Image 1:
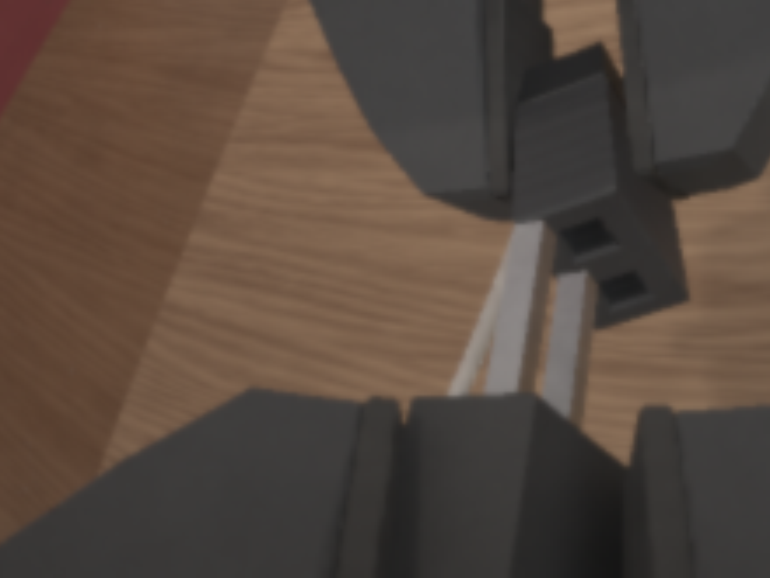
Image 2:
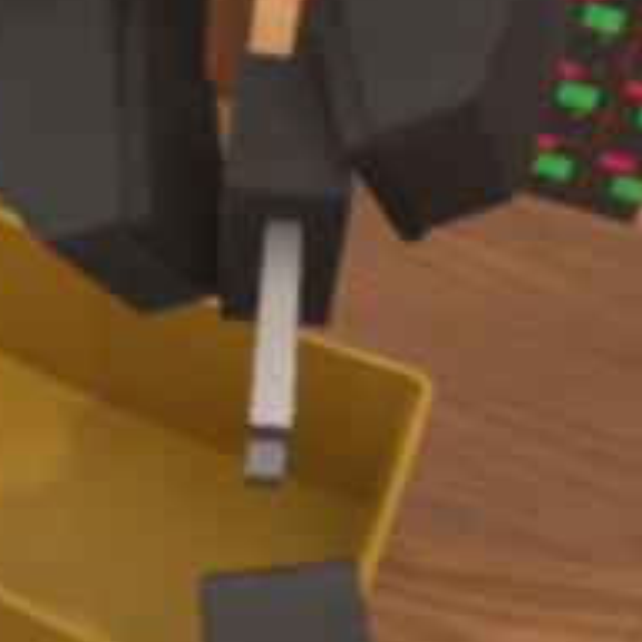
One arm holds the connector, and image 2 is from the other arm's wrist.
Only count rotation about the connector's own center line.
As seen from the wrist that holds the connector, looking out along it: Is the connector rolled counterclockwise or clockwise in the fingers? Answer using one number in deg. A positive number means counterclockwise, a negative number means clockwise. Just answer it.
27
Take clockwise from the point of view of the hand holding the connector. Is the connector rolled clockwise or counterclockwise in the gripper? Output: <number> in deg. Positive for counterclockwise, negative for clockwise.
27
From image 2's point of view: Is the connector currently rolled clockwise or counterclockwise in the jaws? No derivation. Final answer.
Clockwise
